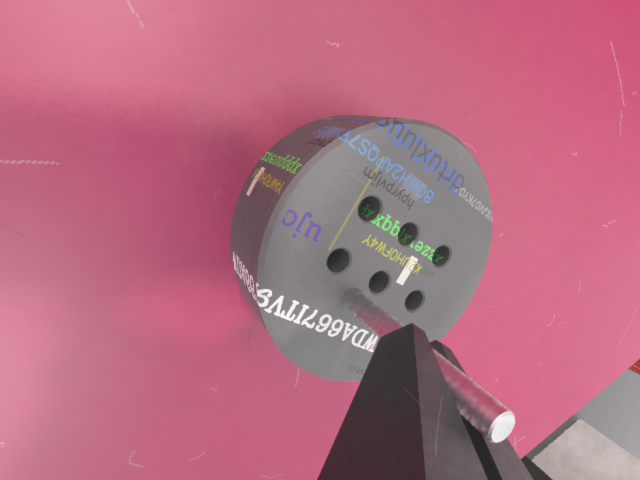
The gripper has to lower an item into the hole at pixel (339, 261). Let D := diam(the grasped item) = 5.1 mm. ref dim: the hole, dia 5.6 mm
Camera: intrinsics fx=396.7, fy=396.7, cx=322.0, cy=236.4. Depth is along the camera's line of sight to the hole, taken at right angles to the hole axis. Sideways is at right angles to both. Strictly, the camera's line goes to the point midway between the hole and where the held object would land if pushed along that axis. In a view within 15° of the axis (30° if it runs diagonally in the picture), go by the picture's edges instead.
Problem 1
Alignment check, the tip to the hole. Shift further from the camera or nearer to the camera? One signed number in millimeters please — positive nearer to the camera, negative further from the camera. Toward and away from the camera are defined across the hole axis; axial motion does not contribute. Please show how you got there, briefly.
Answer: Tip at (351, 297), hole at (339, 261)
Gap along the axis ≈ 0.1 mm
Pushed straight in, it lands at (351, 297)
Its miss has a component of 31.7 px further from the camera
Scale that way ≈ 3.56 px/mm
Offset = 31.7 / 3.56 = 8.9 mm
Final answer: +8.9

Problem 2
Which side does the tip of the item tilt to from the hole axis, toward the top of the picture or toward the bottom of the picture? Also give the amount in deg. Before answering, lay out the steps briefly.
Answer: Tip at (351, 297)
30 mm back along its center line: (441, 375)
If it were straight, that would be at (441, 375)
The difference has a component of 0.0 px toward the bottom of the picture
At about 6.11 px/mm, that's 0.0 / 6.11 = 0.0 mm
Its tail end leans asin(0.0 / 30) = 0° that way
Final answer: 0°

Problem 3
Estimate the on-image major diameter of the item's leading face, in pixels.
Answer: 22 px

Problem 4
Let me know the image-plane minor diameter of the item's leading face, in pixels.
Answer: 17 px

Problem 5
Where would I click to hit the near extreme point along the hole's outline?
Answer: (331, 254)

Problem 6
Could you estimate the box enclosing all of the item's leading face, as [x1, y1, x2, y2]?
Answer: [341, 287, 361, 307]

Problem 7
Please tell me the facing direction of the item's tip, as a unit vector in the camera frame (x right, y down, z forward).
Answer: [-0.43, -0.30, 0.85]

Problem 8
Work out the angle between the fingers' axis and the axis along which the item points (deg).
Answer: 36°

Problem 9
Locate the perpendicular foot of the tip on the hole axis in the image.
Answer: (339, 261)

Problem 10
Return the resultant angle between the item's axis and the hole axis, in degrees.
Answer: 0°
